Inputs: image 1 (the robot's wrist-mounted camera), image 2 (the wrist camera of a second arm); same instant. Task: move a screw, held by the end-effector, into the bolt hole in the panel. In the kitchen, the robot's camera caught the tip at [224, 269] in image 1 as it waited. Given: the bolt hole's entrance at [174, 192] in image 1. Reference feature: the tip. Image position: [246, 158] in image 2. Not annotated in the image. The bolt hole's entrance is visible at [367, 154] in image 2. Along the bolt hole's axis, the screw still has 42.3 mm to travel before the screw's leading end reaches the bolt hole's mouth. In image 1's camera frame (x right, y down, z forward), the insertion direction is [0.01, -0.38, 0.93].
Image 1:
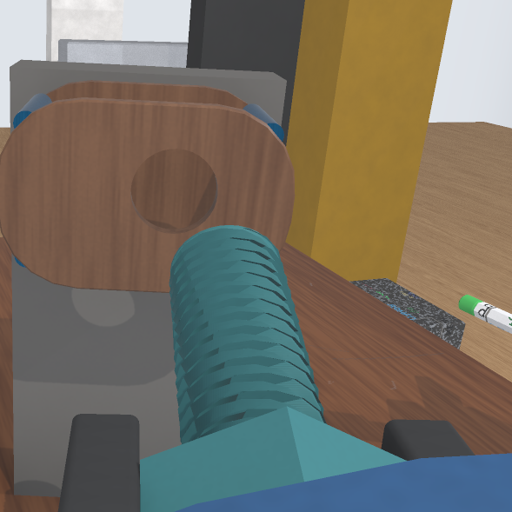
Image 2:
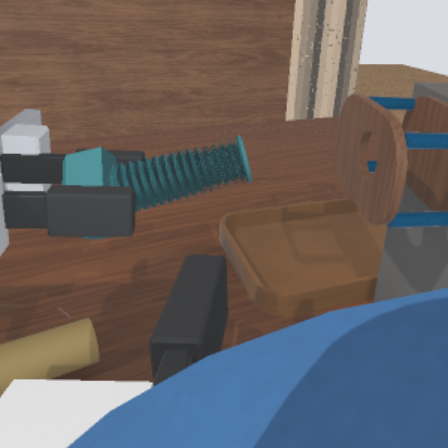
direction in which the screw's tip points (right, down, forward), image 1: [0.01, -0.60, 0.80]
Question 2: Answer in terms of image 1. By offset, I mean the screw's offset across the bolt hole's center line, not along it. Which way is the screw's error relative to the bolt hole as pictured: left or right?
Right
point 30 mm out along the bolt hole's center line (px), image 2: [281, 154]
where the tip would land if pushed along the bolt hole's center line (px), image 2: [372, 159]
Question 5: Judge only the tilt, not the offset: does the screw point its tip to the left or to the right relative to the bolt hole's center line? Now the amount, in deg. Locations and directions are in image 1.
4° right
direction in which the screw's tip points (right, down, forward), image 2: [0.96, -0.25, 0.11]
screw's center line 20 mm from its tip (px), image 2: [183, 174]
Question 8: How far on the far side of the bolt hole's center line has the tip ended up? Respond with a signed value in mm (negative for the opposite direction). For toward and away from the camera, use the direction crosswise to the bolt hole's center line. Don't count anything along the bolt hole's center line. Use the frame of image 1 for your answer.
1
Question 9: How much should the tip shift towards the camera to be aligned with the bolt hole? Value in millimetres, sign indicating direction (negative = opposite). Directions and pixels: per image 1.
1
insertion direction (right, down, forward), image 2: [0.98, 0.00, 0.21]
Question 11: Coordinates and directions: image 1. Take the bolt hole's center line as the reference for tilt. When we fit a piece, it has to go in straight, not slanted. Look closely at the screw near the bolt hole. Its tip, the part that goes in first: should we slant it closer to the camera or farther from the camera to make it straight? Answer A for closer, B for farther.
B
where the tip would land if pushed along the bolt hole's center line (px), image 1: [199, 192]
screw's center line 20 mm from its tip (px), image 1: [241, 366]
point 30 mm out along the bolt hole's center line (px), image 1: [183, 241]
